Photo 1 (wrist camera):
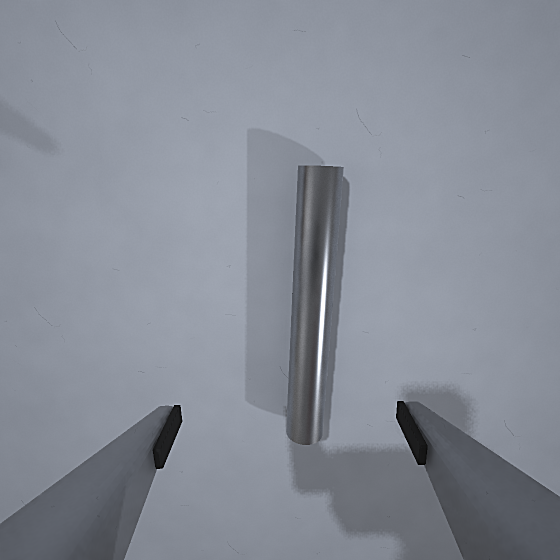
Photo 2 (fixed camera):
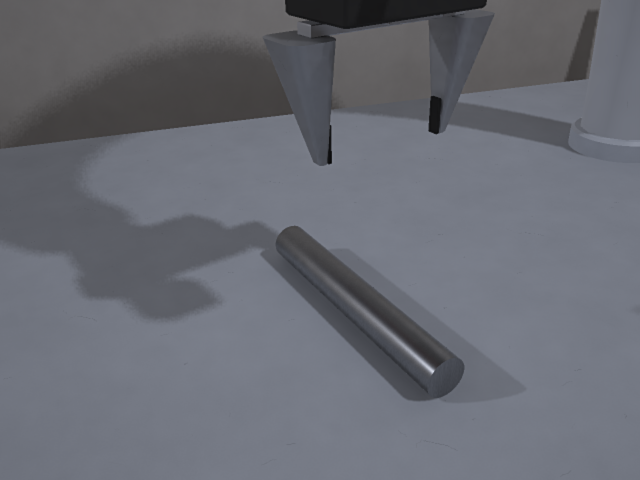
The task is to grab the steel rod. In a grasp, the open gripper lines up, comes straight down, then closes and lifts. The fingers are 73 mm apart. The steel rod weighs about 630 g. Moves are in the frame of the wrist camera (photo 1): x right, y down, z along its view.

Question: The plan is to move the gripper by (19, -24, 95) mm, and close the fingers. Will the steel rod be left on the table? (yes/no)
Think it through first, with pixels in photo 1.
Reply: Open fingertips: (256, 314) and (376, 311)
Their height above the table: 12 mm
Way in: clear.
The fingers overlap it by 13 mm from their tips.
Width at the pads: 25 mm
Once gripped, the pads press on it head-on.
Weight: about 630 g
Center of mass: (311, 314), 1 mm horizontally from the middle of where it's gripped
The pads can hold that.
Answer: no

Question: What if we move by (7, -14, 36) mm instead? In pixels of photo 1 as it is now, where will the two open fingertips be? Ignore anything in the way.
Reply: (219, 350) and (383, 347)

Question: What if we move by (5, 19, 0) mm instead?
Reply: (196, 469) and (410, 466)

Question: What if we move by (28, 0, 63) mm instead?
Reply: (269, 366) and (409, 364)

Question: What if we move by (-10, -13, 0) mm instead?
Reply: (151, 374) and (365, 370)

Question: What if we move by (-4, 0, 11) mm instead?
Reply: (180, 401) and (376, 397)

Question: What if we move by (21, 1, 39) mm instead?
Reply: (251, 381) and (413, 378)

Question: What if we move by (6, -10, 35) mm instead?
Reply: (216, 359) and (382, 356)
